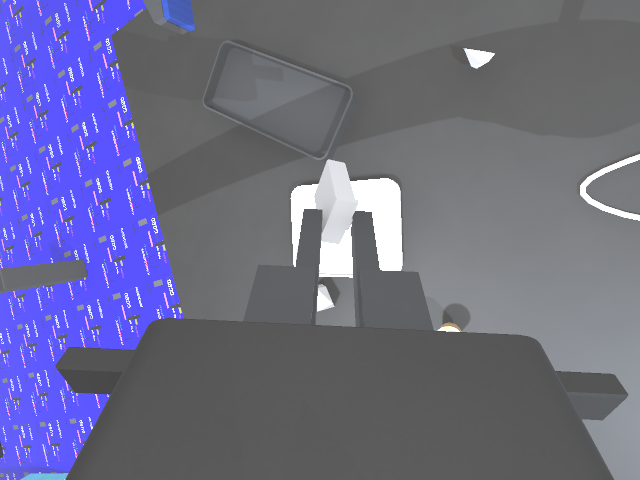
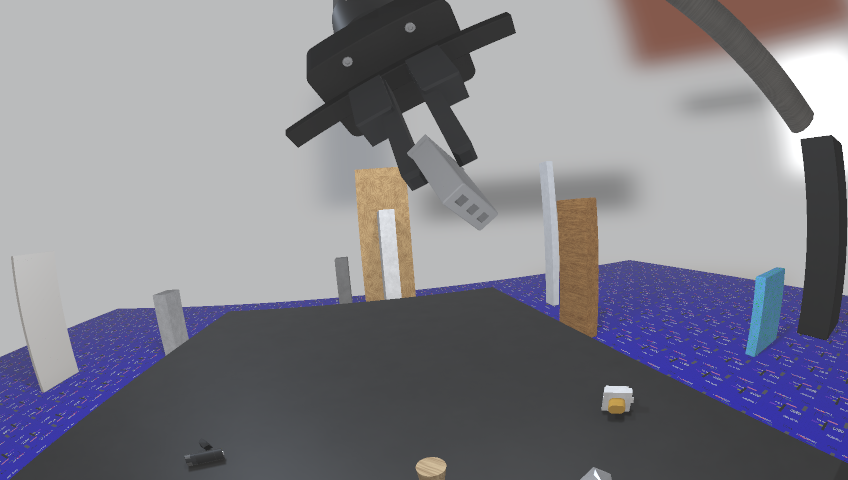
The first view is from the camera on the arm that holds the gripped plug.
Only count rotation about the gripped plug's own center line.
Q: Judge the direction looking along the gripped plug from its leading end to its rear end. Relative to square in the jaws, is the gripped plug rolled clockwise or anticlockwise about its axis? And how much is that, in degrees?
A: anticlockwise, 16°
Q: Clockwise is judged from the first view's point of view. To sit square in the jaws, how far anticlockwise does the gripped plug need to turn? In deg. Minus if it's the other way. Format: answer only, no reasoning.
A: +16
